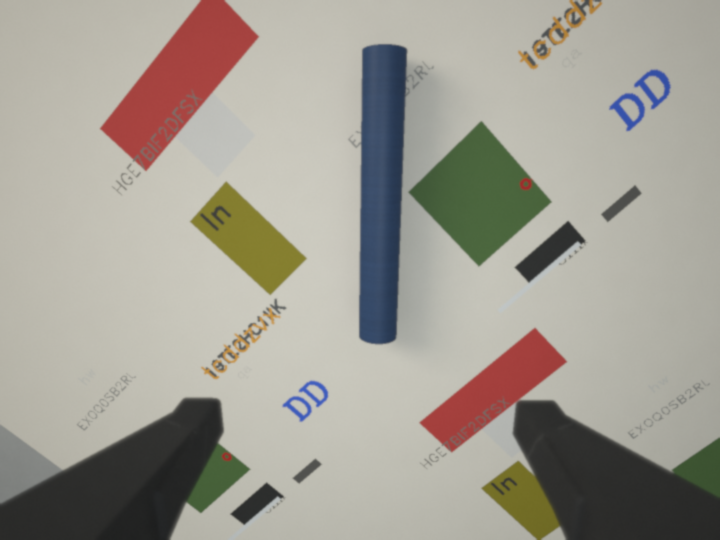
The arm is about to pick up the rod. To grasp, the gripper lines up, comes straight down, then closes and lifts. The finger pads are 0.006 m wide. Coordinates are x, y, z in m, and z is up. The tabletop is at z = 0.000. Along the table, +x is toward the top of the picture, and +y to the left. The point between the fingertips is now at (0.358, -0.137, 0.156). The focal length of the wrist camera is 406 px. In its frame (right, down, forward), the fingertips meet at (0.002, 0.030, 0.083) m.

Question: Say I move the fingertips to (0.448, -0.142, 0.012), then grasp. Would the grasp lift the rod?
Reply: Yes

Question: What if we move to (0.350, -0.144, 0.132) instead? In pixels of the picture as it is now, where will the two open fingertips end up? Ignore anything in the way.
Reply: (280, 385) and (504, 387)

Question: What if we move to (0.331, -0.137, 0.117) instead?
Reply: (273, 417) and (461, 418)

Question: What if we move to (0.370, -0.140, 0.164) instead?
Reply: (218, 384) and (553, 386)

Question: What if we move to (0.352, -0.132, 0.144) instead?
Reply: (220, 407) and (471, 409)

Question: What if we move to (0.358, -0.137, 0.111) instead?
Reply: (272, 329) and (463, 330)

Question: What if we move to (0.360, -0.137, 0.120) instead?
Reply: (265, 334) and (470, 335)

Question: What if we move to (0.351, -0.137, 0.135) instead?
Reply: (253, 390) and (482, 391)
